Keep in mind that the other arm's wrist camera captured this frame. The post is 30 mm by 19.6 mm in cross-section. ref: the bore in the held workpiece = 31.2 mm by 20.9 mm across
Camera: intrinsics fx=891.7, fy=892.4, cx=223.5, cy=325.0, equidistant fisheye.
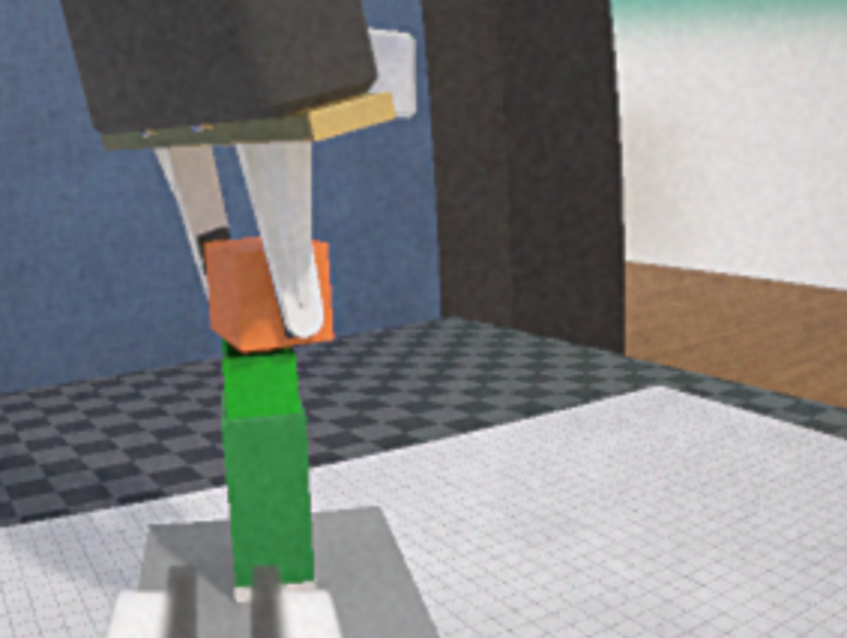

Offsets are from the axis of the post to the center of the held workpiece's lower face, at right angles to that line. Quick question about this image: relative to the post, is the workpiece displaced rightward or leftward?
It's displaced rightward.
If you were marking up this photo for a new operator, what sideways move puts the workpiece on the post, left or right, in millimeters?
Left, 4 mm
